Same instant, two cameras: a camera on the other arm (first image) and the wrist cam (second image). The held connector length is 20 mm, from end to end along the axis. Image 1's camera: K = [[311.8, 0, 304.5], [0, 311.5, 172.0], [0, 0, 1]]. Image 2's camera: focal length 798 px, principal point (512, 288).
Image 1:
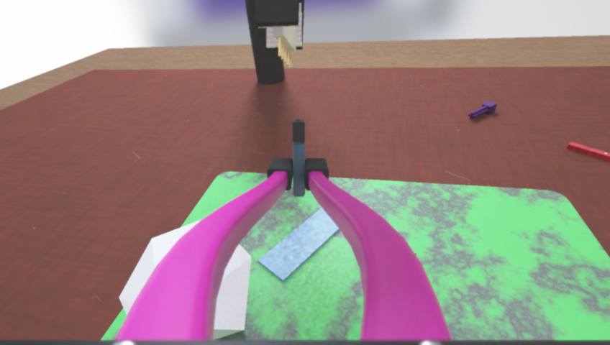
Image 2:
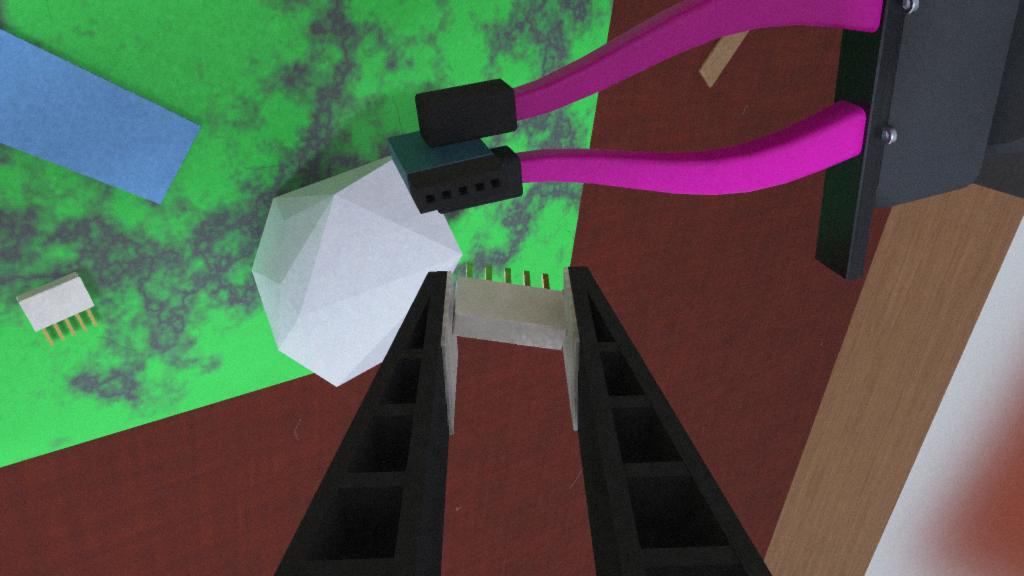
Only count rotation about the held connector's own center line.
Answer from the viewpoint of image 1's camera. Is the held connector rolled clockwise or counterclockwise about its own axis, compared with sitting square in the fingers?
Counterclockwise
